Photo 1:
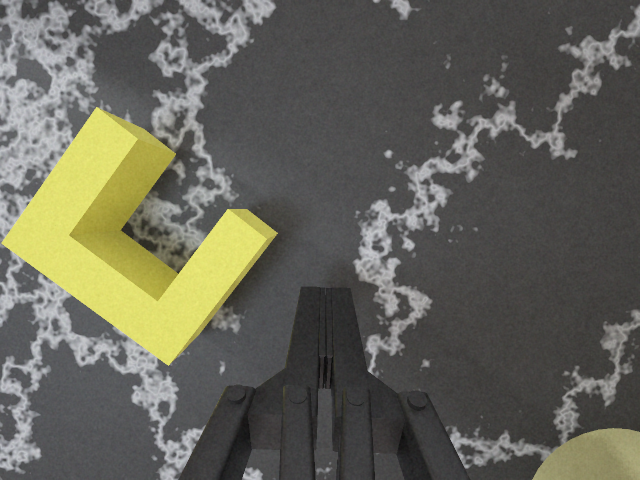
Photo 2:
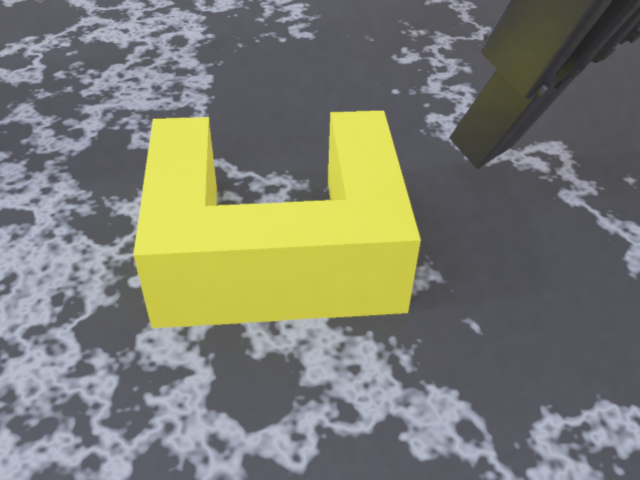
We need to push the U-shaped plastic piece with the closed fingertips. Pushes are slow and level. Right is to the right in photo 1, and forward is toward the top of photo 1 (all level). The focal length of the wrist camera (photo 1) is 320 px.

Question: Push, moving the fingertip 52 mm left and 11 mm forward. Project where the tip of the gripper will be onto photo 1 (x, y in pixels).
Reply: [192, 274]

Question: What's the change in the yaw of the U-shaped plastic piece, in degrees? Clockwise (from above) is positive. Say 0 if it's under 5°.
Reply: 0
